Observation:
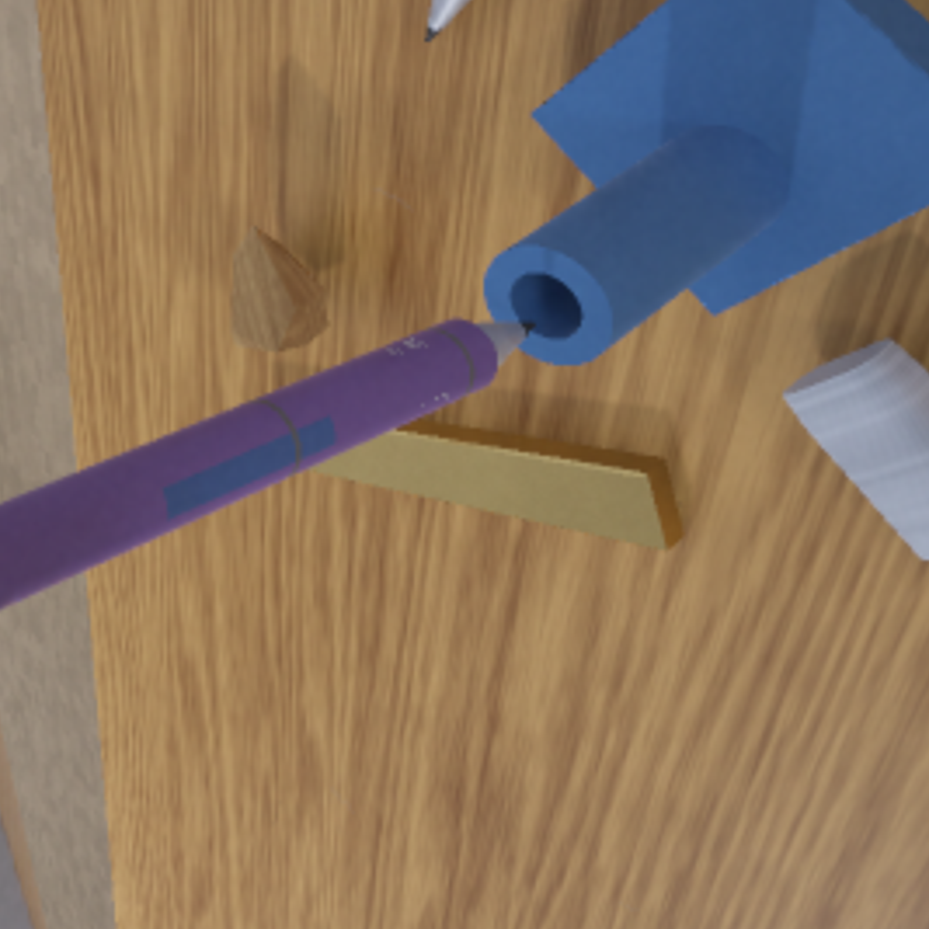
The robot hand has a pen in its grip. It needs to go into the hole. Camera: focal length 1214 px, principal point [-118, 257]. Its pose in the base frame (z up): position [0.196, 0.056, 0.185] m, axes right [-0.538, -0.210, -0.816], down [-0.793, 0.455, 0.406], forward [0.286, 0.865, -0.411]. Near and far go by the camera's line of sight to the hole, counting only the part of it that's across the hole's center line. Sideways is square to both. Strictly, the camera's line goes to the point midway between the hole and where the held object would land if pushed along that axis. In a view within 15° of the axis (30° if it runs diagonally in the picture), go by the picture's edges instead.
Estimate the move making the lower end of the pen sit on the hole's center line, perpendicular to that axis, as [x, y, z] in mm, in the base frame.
[0.9, -0.7, 0.0]
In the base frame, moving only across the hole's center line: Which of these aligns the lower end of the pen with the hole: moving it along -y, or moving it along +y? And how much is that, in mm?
-y, 0.7 mm
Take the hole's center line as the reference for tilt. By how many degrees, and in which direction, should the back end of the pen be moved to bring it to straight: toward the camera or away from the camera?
7°, away from the camera
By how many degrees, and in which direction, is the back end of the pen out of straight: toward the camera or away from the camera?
7°, toward the camera
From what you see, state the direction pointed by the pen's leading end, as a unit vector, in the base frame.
[-0.14, 0.12, -0.98]
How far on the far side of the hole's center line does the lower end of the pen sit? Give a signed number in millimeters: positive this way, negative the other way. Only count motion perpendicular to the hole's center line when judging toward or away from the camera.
0.7
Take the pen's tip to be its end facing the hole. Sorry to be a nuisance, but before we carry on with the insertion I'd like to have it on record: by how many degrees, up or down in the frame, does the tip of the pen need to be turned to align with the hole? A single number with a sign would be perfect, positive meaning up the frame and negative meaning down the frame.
+8°
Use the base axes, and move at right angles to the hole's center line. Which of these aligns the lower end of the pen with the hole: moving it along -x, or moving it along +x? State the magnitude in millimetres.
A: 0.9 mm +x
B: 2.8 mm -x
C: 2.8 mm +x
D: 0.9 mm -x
A
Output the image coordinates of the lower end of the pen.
[532, 324]
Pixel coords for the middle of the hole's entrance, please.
[545, 306]
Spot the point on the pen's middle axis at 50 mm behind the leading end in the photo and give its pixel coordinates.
[258, 443]
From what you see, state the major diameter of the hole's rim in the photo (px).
80 px
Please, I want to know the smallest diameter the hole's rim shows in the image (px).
57 px
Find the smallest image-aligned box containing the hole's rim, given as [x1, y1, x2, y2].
[510, 272, 581, 339]
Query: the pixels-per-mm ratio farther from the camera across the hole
6.1
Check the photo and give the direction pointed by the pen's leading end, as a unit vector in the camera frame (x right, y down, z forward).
[0.85, -0.24, 0.46]
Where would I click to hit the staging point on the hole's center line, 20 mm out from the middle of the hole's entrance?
[449, 374]
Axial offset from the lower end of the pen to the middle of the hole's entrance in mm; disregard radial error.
3.2 mm
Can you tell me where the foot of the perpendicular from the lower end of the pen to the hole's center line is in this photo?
[530, 316]
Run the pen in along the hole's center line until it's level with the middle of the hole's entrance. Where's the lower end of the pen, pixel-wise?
[546, 314]
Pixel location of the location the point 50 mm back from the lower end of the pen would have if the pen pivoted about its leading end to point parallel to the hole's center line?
[267, 515]
